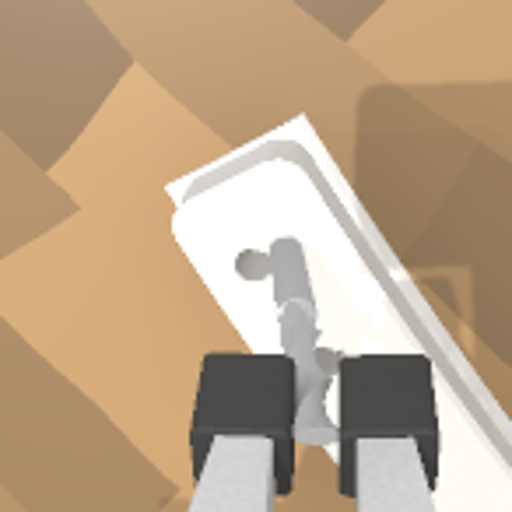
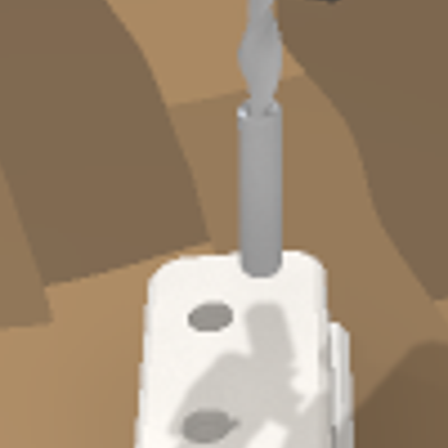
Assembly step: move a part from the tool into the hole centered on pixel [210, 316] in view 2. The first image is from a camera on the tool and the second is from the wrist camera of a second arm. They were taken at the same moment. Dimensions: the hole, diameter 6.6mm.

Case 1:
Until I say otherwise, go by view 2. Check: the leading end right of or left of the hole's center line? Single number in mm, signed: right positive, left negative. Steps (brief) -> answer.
Leading end at x=261, y=267, hole at x=210, y=316
Gap along the axis ≈ 6.6 mm
Pushed straight in, it lands at x=265, y=304
Its miss has a component of 55.9 px right
Scale that way ≈ 7.08 px/mm
Offset = 55.9 / 7.08 = 7.9 mm
So: 7.9
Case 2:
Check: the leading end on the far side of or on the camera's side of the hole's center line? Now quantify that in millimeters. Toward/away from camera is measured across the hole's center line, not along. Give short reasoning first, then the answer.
View 2: leading end at x=261, y=267, hole at x=210, y=316
View 1: leading end at x=285, y=250, hole at x=253, y=265
Let g be the gap along the axis, d the offset away from view 2's camera, and s the offset to the right in view 2
s ≈ 7.9 mm
In view 2 it looks 5.8 mm out along the axis: 0.78 g + 0.63 d - 0.01 s = 5.8
In view 1 it looks -3.6 mm out along the axis: 0.38 g - 0.63 d - 0.68 s = -3.6
Solving: g = 6.6 mm, d = 1.2 mm
So: 1.2 mm to the far side
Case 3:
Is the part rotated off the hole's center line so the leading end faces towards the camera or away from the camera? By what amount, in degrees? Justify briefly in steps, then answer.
If it were straight, the part would be seen about 52° from end-on
It's seen about 49° from end-on
Its rear end leans 52 - 49 = 3° towards the camera, so its leading end points away from the camera
So: 3° away
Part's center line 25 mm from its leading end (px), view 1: x=296, y=310
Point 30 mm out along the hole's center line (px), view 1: x=237, y=338
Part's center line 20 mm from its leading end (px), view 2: x=260, y=153
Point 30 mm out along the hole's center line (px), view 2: x=185, y=141
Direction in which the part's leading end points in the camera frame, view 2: [0.01, 0.73, 0.68]
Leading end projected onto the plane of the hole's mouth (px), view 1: x=287, y=236
